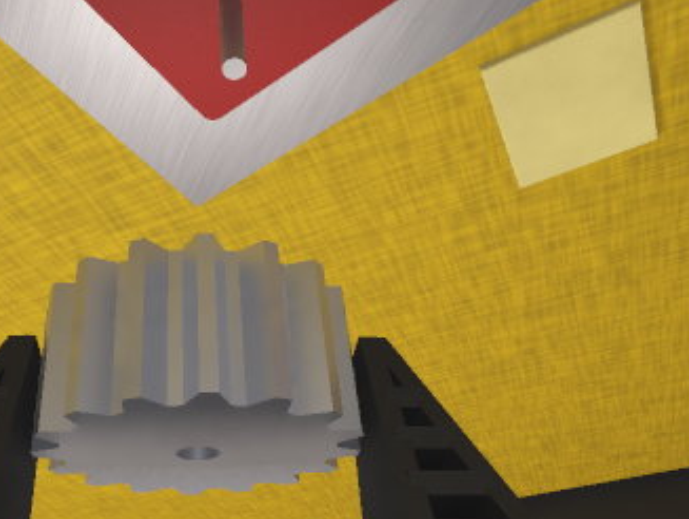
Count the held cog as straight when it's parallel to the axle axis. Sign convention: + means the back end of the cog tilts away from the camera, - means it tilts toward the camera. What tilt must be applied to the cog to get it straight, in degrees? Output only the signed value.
-10
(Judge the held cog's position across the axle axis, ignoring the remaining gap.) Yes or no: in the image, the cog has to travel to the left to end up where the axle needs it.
No
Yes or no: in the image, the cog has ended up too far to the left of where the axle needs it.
Yes
